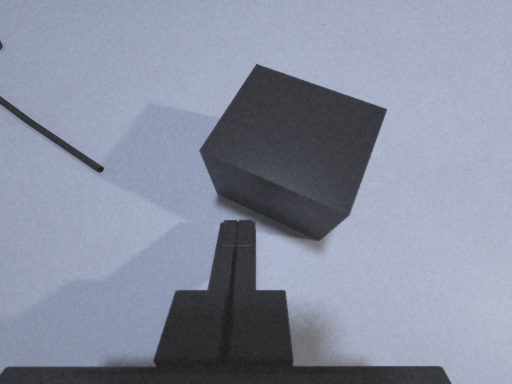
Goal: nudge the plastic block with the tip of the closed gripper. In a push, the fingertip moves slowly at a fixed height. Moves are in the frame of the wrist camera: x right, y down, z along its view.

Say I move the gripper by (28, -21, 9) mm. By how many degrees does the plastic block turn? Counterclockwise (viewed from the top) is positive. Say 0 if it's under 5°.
20
